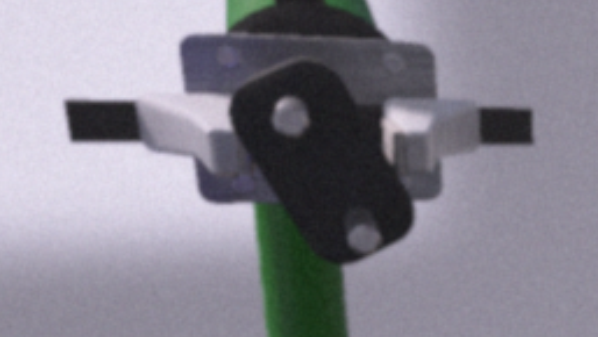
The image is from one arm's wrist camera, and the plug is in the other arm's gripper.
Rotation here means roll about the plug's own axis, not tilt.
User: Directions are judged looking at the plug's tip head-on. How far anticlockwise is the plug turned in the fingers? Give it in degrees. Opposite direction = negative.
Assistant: 25.8
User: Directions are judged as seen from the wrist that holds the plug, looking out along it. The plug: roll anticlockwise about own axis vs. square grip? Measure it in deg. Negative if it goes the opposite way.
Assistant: -25.8
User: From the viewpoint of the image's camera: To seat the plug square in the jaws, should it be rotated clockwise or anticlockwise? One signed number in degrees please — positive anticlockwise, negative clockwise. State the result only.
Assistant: -25.8
